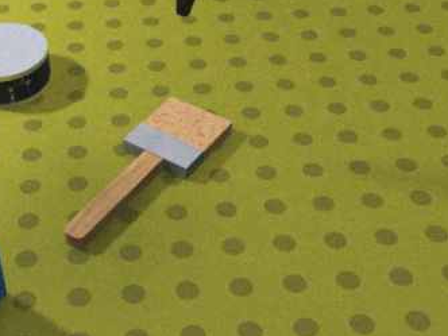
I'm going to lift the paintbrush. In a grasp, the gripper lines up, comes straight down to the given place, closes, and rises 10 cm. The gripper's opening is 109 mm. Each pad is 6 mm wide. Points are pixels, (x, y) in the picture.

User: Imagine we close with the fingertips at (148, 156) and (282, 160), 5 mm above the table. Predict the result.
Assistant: A finger hits the paintbrush on the way in.
